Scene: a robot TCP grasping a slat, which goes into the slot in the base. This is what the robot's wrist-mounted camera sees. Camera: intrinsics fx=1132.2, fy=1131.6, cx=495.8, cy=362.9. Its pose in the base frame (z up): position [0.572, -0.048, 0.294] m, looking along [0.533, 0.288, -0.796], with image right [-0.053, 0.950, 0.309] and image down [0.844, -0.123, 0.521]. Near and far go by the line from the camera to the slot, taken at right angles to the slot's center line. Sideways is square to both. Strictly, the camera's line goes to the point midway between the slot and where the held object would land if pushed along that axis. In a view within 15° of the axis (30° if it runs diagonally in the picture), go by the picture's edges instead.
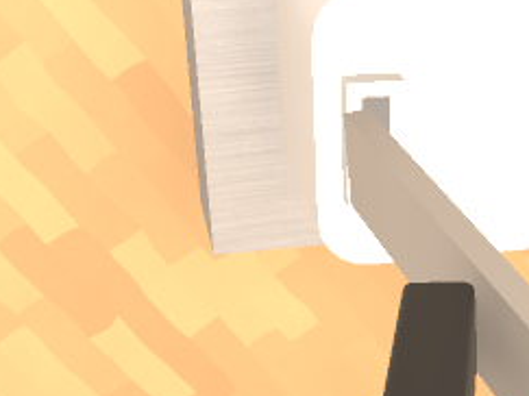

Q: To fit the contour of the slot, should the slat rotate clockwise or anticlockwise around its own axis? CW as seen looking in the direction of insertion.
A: Clockwise
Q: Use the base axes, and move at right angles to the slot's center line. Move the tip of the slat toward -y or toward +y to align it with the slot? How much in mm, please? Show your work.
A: Move to the right ≈ 4.3 mm, along [-0.47, 0.88, 0.00]
Move away from the viewer ≈ 1.1 mm, along [0.88, 0.47, 0.00]
y: 4.3 × 0.88 + 1.1 × 0.47 = 4.3 mm
So: 4.3 mm +y
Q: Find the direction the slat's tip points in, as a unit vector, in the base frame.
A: [-0.01, -0.10, -0.99]
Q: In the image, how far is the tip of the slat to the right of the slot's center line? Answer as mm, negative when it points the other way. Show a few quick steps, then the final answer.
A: Tip at (358, 157), slot at (376, 147)
Gap along the axis ≈ 2.3 mm
Pushed straight in, it lands at (356, 153)
Its miss has a component of 20.6 px to the left
Scale that way ≈ 4.85 px/mm
Offset = 20.6 / 4.85 = 4.2 mm
So: -4.2
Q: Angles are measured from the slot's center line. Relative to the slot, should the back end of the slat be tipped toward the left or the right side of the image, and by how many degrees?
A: Toward the left side, 5 degrees
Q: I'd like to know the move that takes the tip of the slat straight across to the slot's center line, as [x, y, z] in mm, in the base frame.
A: [-1.0, 4.3, 0.0]
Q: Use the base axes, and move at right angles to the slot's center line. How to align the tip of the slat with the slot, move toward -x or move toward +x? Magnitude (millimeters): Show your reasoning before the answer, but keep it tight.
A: Move to the right ≈ 4.3 mm, along [-0.47, 0.88, 0.00]
Move away from the viewer ≈ 1.1 mm, along [0.88, 0.47, 0.00]
x: 4.3 × -0.47 + 1.1 × 0.88 = -1.1 mm
So: 1.1 mm -x
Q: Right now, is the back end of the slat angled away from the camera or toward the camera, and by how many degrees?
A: Away from the camera, 3 degrees
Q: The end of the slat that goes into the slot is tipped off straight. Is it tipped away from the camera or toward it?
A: toward
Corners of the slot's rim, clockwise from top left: (363, 99), (390, 98), (389, 192), (364, 194)
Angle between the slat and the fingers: 25 degrees
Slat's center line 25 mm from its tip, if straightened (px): (387, 208)
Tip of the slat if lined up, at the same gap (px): (379, 151)
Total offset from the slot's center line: 4.4 mm
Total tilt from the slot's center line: 6 degrees
